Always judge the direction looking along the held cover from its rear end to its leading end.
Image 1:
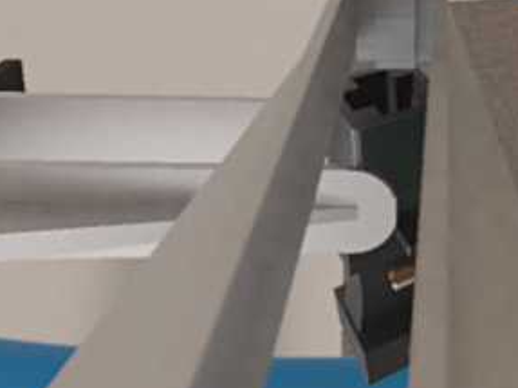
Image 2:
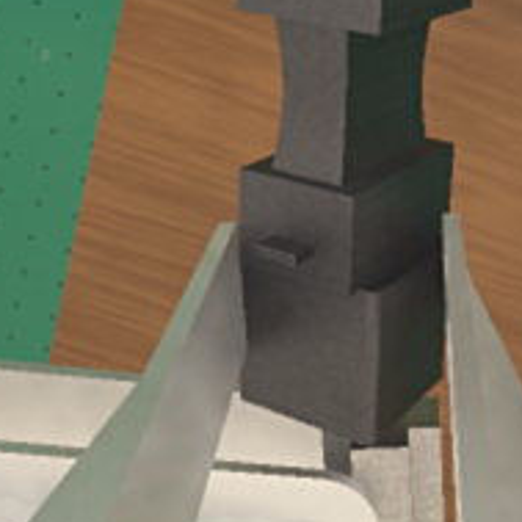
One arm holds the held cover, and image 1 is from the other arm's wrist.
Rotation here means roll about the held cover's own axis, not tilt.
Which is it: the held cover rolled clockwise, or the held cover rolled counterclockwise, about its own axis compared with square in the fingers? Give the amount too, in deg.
29° clockwise
